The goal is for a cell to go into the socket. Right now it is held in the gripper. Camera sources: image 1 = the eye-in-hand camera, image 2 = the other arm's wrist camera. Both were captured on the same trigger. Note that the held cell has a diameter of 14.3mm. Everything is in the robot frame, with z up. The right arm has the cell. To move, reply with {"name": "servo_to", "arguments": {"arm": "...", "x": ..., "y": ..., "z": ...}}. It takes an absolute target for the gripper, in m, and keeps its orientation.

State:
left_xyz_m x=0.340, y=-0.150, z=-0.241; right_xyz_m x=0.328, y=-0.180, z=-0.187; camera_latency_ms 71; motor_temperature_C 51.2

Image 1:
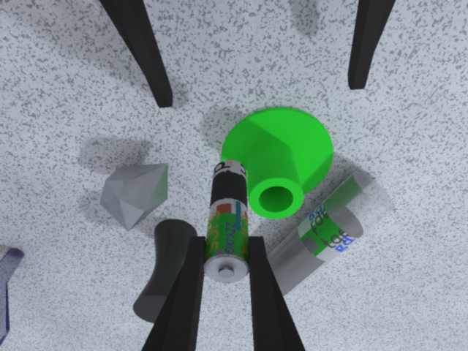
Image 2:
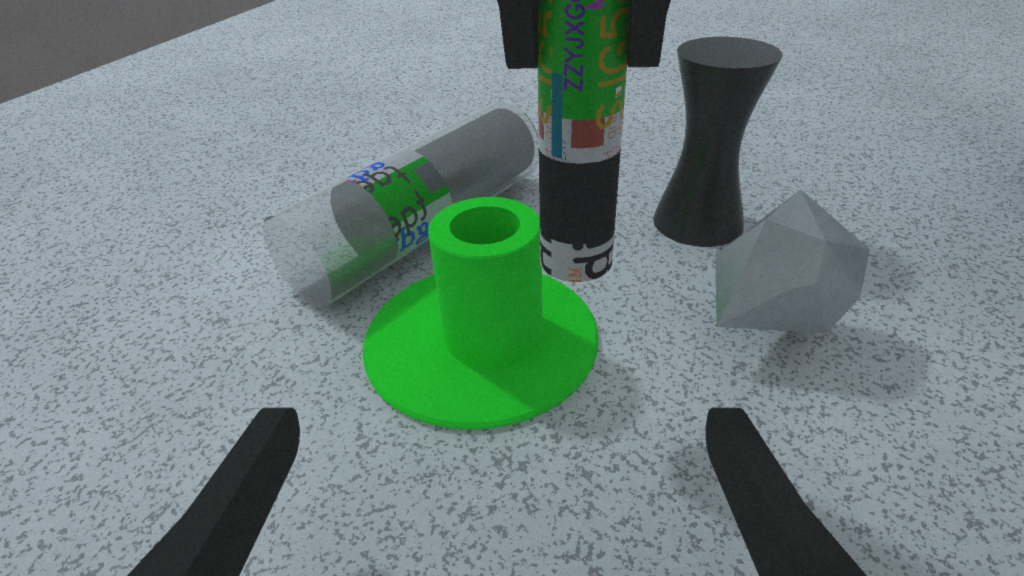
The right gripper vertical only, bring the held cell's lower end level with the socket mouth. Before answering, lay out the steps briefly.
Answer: Now at x=0.328, y=-0.180, z=-0.187
Move by x=0.000, y=0.000, z=-0.003
x: 0.328 + 0.000 = 0.328
y: -0.180 + 0.000 = -0.180
z: -0.187 - 0.003 = -0.190
=> {"name": "servo_to", "arguments": {"arm": "right", "x": 0.328, "y": -0.180, "z": -0.190}}
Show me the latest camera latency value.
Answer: 71 ms
